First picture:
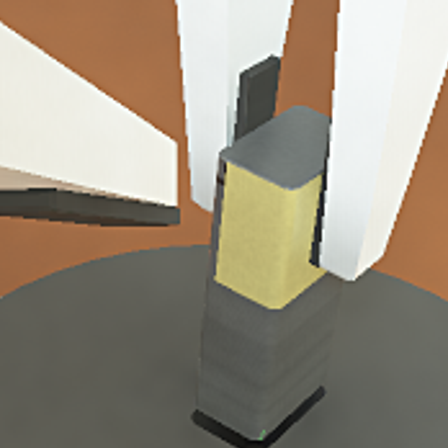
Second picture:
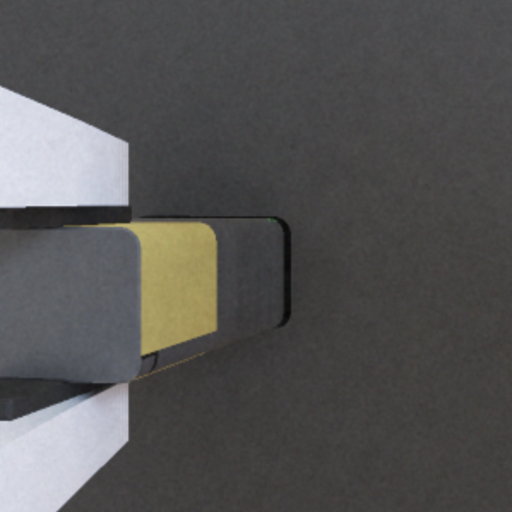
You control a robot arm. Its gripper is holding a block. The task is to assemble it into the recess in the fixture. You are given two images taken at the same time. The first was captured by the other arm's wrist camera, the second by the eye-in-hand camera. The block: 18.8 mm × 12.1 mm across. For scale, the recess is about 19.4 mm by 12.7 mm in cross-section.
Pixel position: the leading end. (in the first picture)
[261, 391]
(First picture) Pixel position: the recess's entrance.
[259, 403]
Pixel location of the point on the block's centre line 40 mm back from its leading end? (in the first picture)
[293, 161]
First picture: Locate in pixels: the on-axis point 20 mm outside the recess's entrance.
[274, 298]
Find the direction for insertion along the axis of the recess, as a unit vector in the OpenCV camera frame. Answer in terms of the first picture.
[-0.16, 0.79, 0.59]
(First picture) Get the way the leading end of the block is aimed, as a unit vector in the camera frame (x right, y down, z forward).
[-0.16, 0.79, 0.59]
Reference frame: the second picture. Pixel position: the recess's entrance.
[209, 271]
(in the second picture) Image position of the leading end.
[203, 272]
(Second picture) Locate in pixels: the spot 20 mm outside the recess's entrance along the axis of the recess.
[144, 283]
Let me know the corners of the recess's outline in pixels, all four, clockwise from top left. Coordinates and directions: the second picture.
[129, 215], [291, 216], [291, 329], [129, 325]
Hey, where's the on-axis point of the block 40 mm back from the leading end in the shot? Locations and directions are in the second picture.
[42, 300]
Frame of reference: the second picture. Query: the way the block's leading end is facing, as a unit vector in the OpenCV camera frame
[0.23, 0.00, 0.97]
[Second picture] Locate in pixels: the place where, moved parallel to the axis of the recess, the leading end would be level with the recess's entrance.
[210, 270]
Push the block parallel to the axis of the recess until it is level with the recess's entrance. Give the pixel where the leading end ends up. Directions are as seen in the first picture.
[259, 404]
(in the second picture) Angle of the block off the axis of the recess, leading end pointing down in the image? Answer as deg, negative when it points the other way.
0
